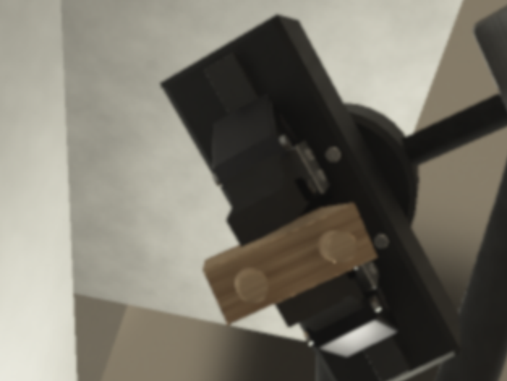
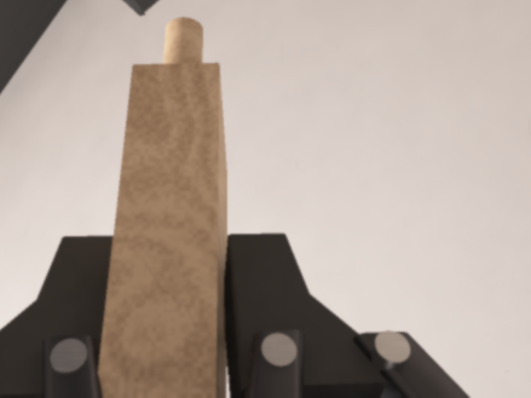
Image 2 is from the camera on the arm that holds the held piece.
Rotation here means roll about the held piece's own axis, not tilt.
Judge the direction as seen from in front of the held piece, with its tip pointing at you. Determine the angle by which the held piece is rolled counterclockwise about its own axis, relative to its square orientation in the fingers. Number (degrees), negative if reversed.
-6.0

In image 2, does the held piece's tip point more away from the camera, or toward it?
Away

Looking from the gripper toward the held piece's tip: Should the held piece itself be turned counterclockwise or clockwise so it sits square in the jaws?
Clockwise
